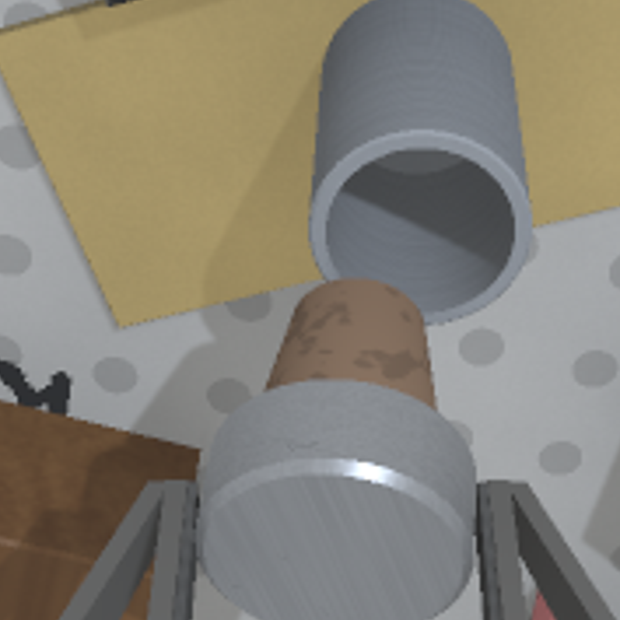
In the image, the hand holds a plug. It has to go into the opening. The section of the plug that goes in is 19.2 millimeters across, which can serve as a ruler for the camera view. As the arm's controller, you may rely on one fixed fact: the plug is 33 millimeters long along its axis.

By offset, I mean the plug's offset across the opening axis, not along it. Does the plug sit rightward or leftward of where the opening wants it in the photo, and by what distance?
Leftward, 6.6 mm
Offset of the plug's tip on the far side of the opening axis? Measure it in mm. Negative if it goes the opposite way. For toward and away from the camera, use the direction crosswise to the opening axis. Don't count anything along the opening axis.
10.3
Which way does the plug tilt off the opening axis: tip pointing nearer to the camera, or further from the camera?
Nearer
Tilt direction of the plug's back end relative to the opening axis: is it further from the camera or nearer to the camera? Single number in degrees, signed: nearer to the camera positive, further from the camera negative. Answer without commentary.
-8
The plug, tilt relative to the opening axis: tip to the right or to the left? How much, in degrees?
Right, 3°
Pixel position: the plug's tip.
[358, 329]
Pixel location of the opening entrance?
[420, 234]
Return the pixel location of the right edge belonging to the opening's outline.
[515, 234]
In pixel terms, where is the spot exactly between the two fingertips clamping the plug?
[337, 500]
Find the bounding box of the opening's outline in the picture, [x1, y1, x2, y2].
[325, 148, 515, 313]
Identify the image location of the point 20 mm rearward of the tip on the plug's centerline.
[343, 463]
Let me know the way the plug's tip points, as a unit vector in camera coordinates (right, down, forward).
[0.08, -0.74, 0.66]
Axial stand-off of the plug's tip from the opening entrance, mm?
2.7 mm
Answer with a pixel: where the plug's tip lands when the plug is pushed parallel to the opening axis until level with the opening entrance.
[358, 315]
